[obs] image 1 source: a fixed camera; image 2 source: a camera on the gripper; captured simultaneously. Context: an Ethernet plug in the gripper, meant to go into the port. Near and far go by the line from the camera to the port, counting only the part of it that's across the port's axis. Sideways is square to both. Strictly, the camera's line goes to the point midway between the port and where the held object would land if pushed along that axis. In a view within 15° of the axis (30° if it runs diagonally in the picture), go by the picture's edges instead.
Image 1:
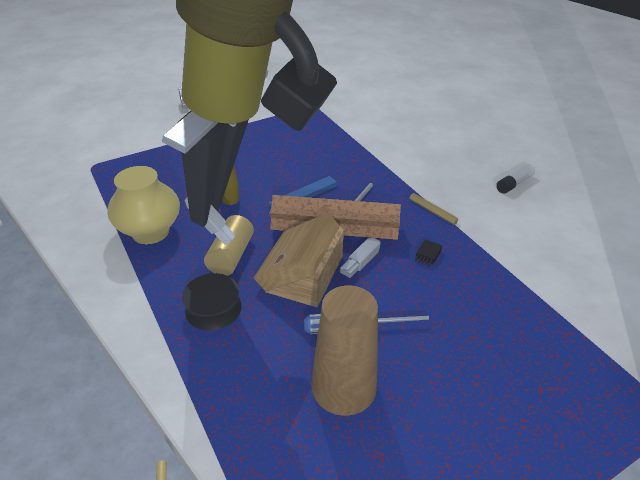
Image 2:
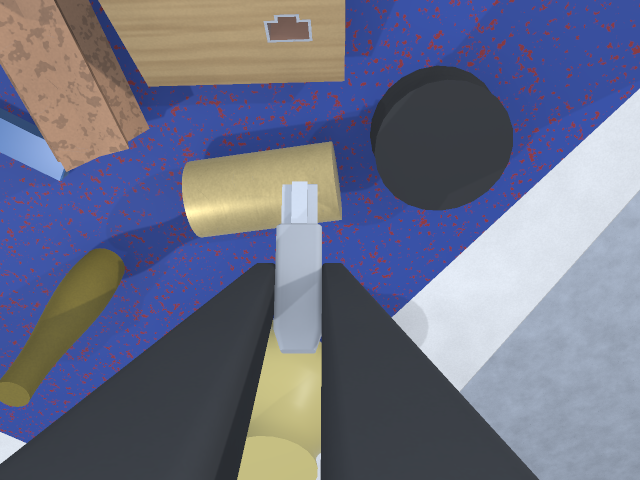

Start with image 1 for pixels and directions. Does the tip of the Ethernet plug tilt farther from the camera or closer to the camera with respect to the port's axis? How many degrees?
0°
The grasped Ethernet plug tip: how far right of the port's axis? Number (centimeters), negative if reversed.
-2.2
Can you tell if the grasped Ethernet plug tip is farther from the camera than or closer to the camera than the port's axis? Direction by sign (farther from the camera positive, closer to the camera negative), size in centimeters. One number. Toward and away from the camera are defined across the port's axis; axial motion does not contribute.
2.3
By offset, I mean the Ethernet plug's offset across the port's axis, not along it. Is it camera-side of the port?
No.
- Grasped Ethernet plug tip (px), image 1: (229,240)
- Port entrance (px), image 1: (279,258)
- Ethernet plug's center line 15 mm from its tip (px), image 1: (219,228)
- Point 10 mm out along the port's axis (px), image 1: (272,250)
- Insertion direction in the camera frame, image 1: [0.59, 0.73, 0.35]
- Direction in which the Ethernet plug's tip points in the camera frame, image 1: [0.59, 0.73, 0.35]
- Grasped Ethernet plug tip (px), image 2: (300,188)
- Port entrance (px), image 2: (288,31)
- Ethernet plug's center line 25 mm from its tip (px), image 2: (299,259)
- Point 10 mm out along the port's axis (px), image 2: (287,58)
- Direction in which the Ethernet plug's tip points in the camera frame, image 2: [0.00, -0.94, 0.34]
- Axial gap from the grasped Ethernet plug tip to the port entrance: 3.7 cm
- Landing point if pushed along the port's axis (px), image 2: (301,95)
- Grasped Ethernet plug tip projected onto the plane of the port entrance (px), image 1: (255,268)
